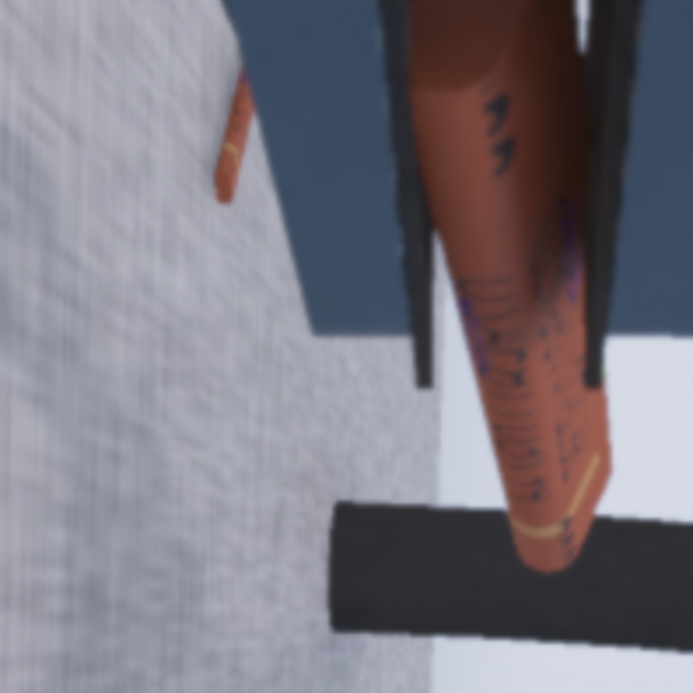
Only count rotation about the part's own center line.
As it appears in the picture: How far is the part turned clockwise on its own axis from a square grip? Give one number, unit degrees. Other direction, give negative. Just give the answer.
24.4
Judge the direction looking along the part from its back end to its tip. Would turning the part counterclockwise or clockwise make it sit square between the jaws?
Counterclockwise
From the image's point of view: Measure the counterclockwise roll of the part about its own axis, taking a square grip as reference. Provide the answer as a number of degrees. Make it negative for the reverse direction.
-24.4
